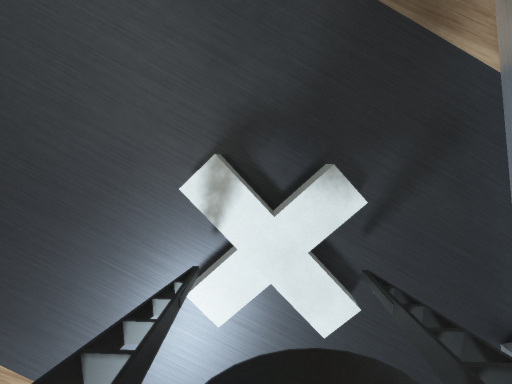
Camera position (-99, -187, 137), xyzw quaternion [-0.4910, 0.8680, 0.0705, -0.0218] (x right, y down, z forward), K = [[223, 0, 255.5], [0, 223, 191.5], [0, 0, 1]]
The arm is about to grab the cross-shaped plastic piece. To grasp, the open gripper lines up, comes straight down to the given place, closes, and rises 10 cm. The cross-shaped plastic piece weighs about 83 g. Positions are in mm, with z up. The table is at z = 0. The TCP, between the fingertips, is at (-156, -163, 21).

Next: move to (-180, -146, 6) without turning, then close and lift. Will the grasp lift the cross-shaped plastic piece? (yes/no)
no
